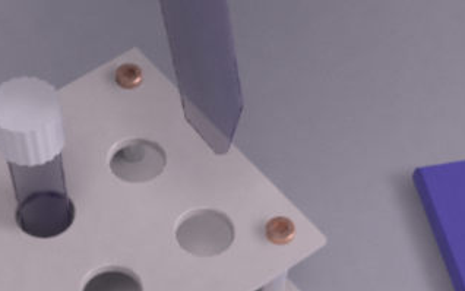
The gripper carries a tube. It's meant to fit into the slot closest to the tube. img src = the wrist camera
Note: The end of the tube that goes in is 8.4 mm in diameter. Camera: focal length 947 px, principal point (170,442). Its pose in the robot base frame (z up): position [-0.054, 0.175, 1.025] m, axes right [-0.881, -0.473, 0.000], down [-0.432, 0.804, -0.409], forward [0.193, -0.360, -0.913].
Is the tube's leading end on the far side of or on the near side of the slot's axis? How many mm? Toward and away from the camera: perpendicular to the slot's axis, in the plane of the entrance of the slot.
Far side, 0.2 mm
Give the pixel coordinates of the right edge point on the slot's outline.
(233,232)
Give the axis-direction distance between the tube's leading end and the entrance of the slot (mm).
19.2 mm
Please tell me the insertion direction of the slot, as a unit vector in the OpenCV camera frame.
[0.00, 0.41, 0.91]
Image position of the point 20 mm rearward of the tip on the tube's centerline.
(198,28)
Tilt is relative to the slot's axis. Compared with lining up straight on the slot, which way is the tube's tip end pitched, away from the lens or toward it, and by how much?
Toward the lens, 8°
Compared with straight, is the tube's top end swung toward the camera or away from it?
The top end is swung away from the camera.
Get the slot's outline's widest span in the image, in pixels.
58 px
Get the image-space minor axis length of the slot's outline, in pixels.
48 px
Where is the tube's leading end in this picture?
(221,150)
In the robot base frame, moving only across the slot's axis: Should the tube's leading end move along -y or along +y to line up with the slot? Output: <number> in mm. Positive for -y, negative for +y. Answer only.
-1.0
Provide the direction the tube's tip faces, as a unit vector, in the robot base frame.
[-0.24, 0.04, -0.97]
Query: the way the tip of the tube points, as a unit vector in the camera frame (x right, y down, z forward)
[0.19, 0.53, 0.83]
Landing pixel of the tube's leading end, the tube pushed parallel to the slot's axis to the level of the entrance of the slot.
(215,230)
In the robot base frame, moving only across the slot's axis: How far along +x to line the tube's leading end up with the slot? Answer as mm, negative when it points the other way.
1.7
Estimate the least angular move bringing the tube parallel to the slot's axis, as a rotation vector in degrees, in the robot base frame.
[-2, -14, 0]
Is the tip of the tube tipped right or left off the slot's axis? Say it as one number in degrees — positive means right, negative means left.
12
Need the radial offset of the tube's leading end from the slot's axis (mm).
1.9 mm
